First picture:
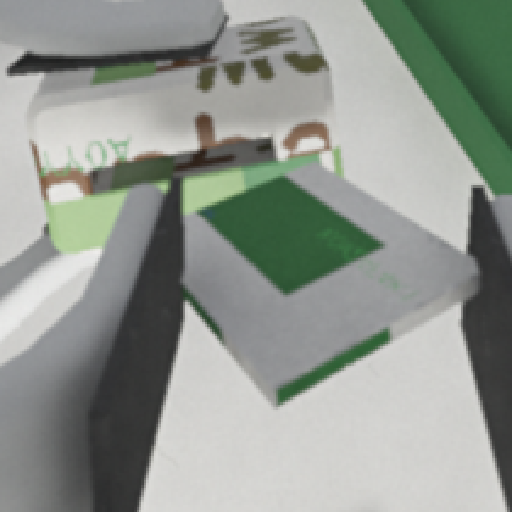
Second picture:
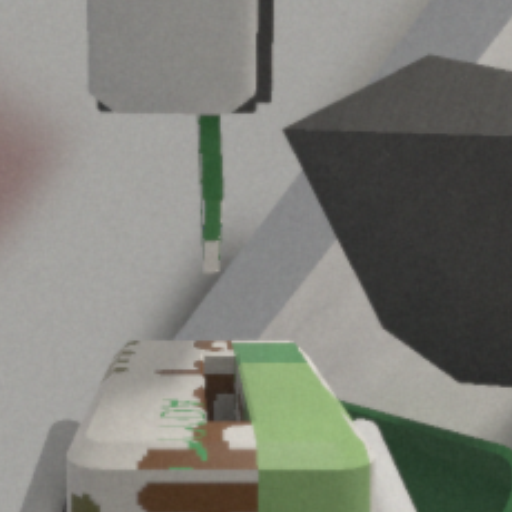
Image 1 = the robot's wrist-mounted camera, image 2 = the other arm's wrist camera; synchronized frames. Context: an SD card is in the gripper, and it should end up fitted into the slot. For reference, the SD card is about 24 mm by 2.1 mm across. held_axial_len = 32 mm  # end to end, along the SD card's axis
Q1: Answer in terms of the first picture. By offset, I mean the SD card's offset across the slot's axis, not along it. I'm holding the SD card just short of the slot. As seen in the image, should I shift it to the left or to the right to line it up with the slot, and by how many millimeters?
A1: To the left, 6.3 mm
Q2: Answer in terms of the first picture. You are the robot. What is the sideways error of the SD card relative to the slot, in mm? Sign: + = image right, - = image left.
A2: +6.3 mm
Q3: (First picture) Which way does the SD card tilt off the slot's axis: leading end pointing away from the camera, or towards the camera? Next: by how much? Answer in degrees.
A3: Away, 5°
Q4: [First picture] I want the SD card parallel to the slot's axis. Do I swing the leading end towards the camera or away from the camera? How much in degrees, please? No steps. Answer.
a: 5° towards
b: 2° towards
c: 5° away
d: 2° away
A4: a
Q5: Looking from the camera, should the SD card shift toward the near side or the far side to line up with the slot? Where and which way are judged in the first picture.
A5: Far side
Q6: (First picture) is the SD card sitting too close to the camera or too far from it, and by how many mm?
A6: too close to the camera, 1.8 mm
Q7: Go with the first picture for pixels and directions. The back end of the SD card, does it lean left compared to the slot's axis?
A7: No
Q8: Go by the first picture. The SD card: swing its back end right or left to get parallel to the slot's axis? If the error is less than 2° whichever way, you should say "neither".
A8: Left
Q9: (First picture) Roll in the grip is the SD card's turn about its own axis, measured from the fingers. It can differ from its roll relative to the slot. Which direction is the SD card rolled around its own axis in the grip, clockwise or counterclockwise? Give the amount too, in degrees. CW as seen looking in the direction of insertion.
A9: Counterclockwise, 11°
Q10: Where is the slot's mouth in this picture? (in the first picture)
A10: [183, 166]
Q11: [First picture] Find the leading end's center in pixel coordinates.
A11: [233, 202]
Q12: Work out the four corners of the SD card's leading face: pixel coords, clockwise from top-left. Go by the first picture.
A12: [139, 232], [314, 160], [317, 175], [143, 248]
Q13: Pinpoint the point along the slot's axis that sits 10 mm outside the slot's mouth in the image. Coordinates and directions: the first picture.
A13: [183, 202]
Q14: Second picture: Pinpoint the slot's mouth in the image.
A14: [223, 381]
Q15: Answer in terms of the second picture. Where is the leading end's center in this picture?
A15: [211, 241]
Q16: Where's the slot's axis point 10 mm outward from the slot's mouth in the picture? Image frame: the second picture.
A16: [223, 284]
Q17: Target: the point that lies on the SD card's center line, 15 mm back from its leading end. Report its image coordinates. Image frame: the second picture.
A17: [207, 123]
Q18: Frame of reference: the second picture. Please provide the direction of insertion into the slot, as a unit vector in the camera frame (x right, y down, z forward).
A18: [0.00, 1.00, 0.01]
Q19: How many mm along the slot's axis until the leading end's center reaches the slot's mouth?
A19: 14.0 mm
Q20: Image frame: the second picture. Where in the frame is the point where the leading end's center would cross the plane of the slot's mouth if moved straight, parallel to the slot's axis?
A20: [211, 366]
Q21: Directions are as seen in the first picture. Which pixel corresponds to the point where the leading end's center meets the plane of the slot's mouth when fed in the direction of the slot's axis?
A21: [228, 150]
